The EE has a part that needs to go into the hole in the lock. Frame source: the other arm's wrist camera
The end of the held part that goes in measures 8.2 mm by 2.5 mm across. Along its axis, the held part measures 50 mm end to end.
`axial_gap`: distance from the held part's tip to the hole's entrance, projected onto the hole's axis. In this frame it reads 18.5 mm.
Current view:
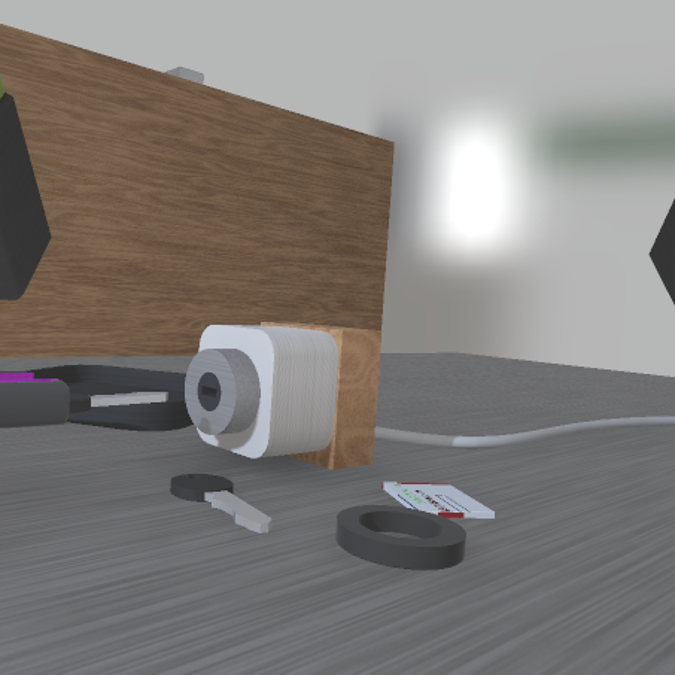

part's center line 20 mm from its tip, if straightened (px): (114, 398)
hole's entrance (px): (209, 391)
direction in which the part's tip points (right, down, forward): [0.79, 0.01, 0.61]
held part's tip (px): (165, 395)
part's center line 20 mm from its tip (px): (114, 399)
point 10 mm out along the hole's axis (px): (186, 392)
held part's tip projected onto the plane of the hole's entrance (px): (208, 393)
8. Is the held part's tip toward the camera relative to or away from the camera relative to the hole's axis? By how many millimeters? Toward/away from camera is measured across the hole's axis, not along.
0.1 mm away
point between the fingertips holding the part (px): (44, 396)
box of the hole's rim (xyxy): [201, 385, 216, 398]
